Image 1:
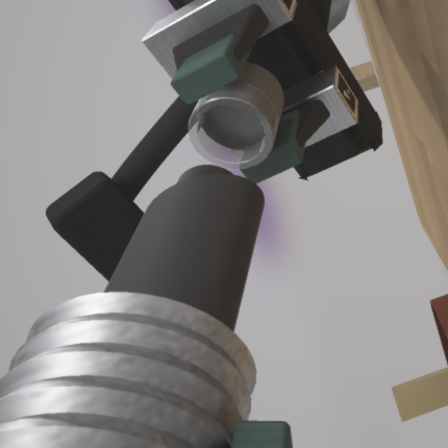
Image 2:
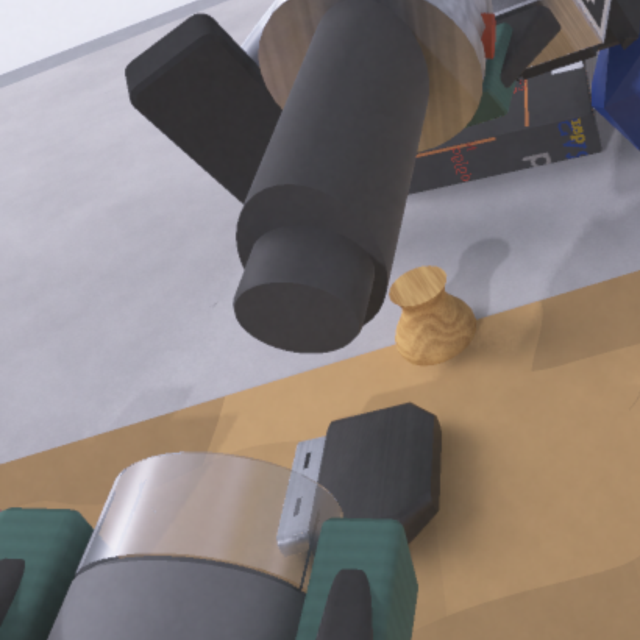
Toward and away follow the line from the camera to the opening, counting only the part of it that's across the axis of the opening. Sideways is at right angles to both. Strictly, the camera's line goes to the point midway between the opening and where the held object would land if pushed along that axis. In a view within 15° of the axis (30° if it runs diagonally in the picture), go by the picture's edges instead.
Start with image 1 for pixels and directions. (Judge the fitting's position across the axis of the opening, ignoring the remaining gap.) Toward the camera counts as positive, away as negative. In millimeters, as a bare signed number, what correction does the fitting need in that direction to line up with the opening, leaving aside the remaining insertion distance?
1.9
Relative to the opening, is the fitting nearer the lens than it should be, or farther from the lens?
Farther
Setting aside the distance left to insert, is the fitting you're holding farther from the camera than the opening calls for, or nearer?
Farther
